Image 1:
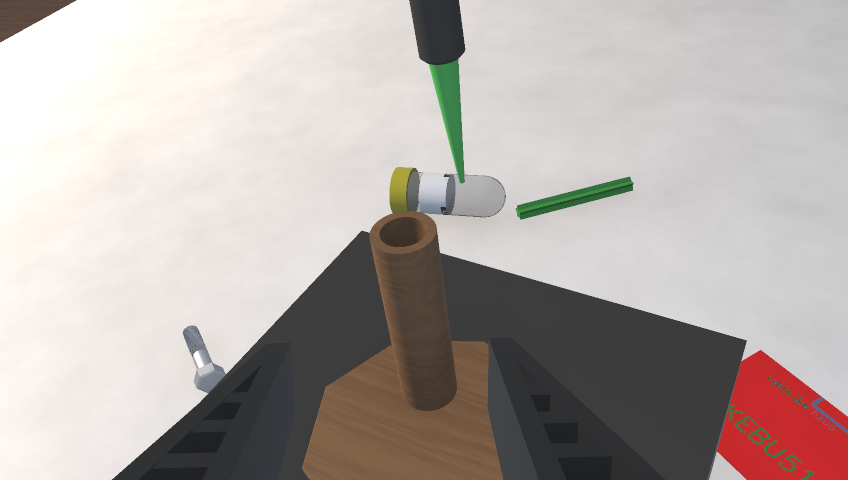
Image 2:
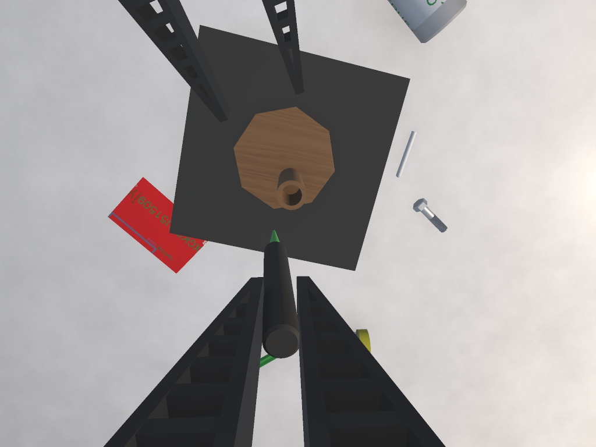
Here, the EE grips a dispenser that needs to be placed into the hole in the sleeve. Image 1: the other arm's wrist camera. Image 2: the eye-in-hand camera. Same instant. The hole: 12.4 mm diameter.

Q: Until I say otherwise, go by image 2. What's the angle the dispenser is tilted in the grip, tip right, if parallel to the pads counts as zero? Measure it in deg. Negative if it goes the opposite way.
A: -3
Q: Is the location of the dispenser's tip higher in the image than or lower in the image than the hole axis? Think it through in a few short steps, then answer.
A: Tip at [273, 231], hole at [291, 195]
Gap along the axis ≈ 2.0 mm
Pushed straight in, it lands at [273, 230]
Its miss has a component of 34.7 px down in the image
Scale that way ≈ 1.64 px/mm
Offset = 34.7 / 1.64 = 21.2 mm
=> lower
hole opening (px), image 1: [403, 231]
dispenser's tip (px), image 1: [462, 181]
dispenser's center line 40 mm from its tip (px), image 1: [440, 44]
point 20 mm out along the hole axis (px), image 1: [392, 167]
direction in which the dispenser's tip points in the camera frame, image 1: [0.16, 0.77, 0.62]
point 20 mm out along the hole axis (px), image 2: [291, 202]
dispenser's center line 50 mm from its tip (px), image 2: [275, 260]
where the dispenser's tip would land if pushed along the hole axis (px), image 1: [462, 187]
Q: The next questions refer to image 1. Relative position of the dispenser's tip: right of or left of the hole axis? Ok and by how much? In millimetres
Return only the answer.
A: right, 17.4 mm
